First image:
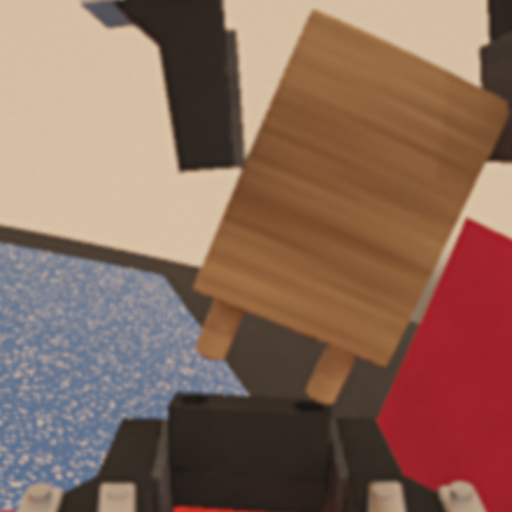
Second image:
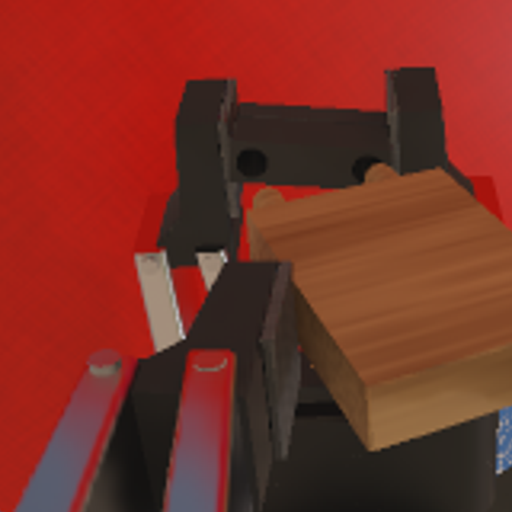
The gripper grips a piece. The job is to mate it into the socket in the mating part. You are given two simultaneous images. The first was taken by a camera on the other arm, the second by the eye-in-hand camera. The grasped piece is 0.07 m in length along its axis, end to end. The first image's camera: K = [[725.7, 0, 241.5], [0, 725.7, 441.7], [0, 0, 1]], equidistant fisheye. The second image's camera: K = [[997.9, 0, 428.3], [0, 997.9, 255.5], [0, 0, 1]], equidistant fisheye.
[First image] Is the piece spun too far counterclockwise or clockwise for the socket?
Counterclockwise
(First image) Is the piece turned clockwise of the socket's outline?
No.
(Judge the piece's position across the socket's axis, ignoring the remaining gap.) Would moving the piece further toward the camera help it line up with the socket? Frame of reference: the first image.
No
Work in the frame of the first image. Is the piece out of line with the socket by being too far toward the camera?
Yes
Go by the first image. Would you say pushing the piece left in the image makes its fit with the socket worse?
No
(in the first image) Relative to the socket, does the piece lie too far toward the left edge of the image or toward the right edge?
It lies too far toward the right edge.
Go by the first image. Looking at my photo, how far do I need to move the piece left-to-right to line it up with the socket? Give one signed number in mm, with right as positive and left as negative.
-2.6 mm
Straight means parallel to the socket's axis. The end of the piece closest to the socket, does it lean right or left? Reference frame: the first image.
It leans left.
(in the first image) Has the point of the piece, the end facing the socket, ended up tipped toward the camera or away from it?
Away from it
